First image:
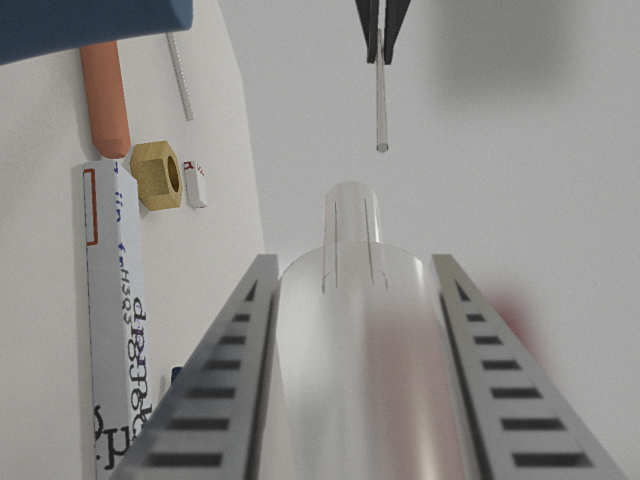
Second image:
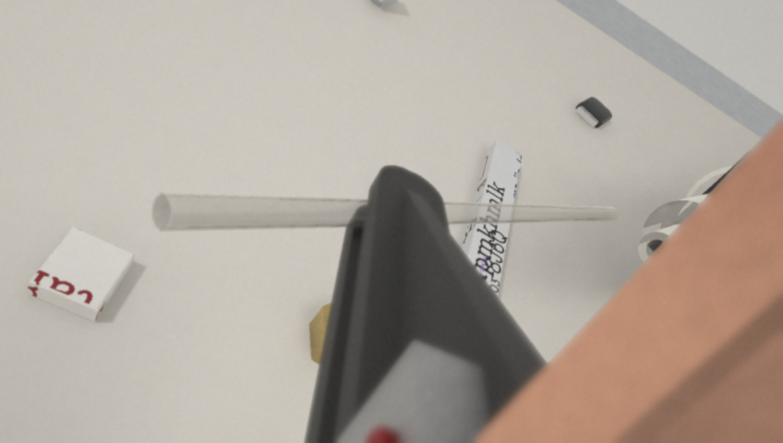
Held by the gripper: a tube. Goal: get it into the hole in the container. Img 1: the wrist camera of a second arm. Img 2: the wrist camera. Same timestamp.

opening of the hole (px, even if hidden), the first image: (350, 203)
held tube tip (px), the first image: (382, 147)
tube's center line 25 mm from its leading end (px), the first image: (381, 119)
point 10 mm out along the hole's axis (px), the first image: (349, 182)
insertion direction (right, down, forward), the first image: [0.00, 0.65, -0.76]
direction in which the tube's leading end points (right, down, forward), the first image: [-0.07, 0.62, -0.79]
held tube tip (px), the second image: (611, 213)
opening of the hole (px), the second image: (657, 250)
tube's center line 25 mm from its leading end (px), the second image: (580, 213)
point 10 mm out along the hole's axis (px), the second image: (648, 253)
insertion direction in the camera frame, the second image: [0.64, -0.09, 0.77]
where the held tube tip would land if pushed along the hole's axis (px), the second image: (660, 203)
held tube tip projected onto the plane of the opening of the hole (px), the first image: (396, 238)
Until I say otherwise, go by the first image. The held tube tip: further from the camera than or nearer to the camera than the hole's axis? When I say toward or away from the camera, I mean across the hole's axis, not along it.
further
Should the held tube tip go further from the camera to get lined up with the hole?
no
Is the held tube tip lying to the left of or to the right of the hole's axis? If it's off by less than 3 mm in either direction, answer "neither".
right
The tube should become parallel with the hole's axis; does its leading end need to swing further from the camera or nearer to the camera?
further
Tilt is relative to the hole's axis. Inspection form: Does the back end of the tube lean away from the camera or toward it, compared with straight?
The back end leans 3° away from the camera.
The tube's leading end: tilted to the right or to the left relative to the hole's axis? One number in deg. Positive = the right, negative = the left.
-4
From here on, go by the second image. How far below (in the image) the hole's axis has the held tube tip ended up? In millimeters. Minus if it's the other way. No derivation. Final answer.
-16.3
